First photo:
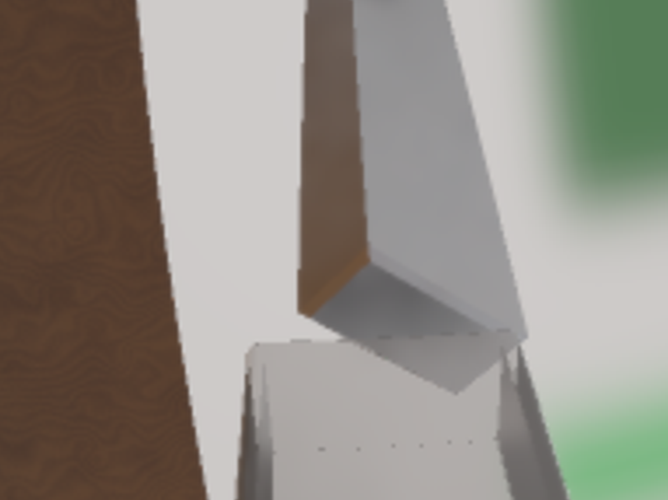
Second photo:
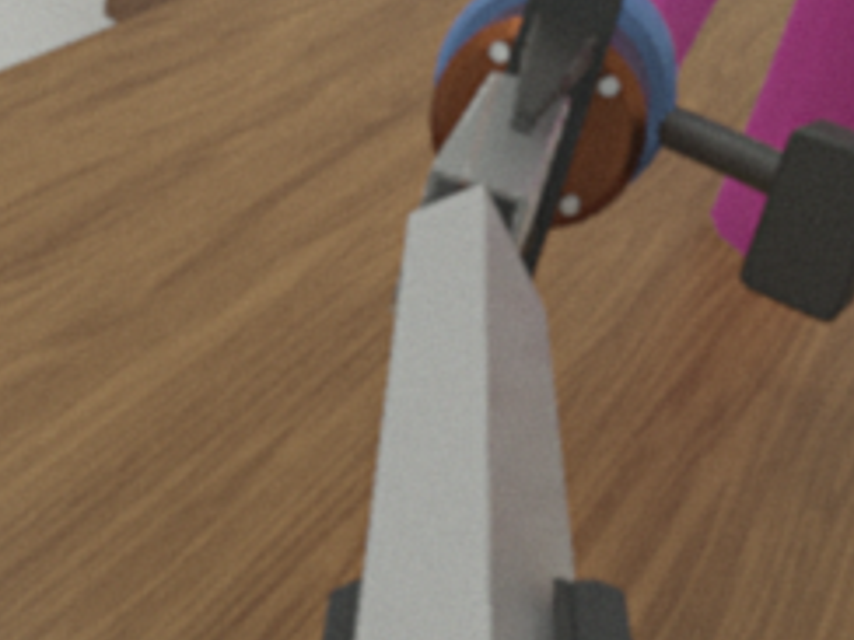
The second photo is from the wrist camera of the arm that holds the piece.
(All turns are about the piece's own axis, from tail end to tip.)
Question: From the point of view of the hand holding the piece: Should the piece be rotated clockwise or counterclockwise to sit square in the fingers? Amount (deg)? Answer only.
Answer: Clockwise, 24°
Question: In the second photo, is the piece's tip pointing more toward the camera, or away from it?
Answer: Away
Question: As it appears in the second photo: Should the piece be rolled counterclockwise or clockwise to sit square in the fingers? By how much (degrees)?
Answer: Clockwise, 24°
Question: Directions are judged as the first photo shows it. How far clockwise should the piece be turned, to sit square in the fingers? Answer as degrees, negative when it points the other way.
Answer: -24
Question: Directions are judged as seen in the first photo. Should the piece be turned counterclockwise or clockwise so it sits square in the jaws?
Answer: Counterclockwise
